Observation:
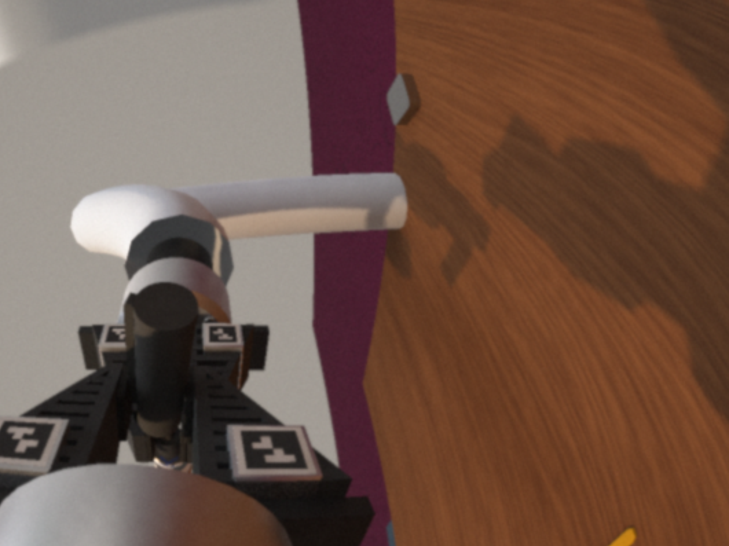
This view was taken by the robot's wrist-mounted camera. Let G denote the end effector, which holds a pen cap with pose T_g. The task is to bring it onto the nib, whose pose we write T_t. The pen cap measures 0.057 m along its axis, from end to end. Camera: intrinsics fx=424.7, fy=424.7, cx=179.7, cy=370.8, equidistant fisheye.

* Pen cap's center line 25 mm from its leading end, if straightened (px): (152, 386)
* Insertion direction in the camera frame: [0.03, 0.46, 0.89]
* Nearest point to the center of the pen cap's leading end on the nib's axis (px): (163, 412)
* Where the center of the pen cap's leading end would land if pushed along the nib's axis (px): (161, 429)
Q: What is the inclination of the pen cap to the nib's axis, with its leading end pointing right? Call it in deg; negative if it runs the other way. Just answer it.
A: -7
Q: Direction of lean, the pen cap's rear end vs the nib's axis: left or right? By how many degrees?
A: Right, 7°
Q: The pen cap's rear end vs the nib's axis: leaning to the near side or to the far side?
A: Far side
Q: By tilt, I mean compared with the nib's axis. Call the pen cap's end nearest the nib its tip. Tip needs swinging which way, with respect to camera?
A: Away from the camera.
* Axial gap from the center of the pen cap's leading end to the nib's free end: 11.7 mm
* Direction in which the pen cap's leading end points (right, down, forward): [-0.07, 0.54, 0.84]
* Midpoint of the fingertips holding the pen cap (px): (158, 387)
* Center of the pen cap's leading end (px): (159, 417)
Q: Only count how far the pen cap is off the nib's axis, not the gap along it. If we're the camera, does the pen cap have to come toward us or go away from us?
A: away from us
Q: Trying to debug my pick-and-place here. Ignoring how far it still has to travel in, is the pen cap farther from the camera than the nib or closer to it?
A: Closer
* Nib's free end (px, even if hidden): (165, 424)
